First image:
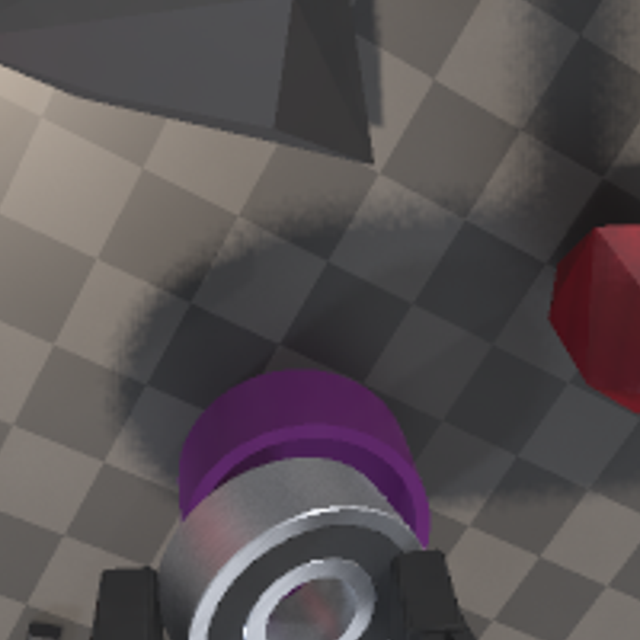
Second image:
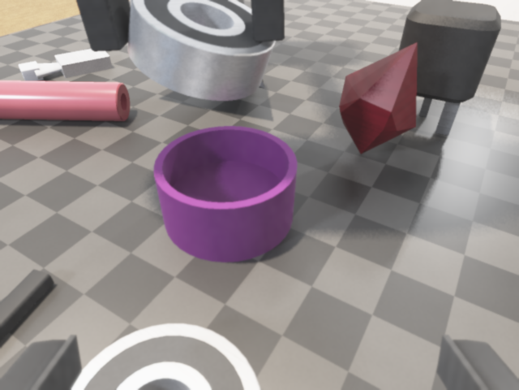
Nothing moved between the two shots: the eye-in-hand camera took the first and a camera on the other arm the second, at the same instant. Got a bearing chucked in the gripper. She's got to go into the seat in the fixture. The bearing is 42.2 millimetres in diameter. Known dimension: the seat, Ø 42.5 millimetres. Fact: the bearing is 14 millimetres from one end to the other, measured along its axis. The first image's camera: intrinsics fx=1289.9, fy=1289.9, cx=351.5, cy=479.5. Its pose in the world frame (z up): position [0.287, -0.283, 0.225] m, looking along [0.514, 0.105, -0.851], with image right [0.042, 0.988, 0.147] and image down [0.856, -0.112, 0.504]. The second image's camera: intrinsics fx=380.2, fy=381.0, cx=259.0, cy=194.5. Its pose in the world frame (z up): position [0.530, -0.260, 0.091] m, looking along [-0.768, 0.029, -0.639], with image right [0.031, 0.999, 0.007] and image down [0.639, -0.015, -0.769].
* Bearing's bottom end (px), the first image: (276, 565)
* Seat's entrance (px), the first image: (307, 534)
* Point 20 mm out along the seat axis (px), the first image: (321, 595)
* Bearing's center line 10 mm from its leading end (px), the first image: (300, 601)
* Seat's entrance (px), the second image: (226, 161)
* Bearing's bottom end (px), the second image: (197, 60)
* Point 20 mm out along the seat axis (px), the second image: (222, 107)
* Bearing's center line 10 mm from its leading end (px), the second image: (204, 30)
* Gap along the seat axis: 29 mm
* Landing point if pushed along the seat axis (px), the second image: (205, 139)
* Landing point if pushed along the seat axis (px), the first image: (260, 477)
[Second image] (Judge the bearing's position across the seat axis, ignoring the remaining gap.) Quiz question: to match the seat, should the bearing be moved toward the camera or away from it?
Toward it
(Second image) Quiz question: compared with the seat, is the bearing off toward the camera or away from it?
Away from it
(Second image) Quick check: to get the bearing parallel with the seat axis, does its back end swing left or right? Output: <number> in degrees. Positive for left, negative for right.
17
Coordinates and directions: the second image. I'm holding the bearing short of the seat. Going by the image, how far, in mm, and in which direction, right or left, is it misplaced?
7 mm, left
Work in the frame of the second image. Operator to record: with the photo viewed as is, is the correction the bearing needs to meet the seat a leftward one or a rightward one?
Rightward
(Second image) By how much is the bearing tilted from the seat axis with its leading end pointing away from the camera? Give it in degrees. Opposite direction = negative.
8
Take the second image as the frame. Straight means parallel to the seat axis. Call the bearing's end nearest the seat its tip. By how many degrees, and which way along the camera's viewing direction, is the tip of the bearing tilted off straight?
8° away from the camera
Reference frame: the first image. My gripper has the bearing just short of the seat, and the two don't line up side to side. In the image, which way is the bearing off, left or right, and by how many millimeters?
Left, 7 mm
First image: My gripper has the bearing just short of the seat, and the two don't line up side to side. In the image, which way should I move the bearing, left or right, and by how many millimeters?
Right, 7 mm
